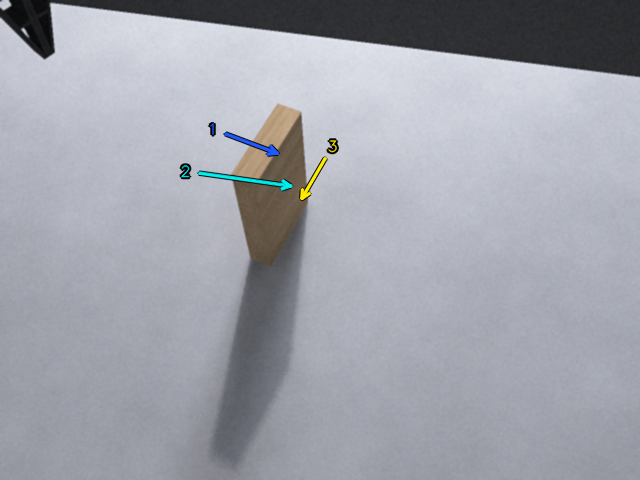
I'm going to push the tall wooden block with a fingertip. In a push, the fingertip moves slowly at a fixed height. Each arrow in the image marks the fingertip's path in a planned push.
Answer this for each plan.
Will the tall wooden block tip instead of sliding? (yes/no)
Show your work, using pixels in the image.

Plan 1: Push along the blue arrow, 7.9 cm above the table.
Center of mass: (274, 189)
Path: (225, 134) to (277, 153)
The push is 7.9 cm up, and the edge of the base is 0.7 cm past the center of mass.
Tipping takes table friction over about 0.1, and most tables have more.
Answer: yes
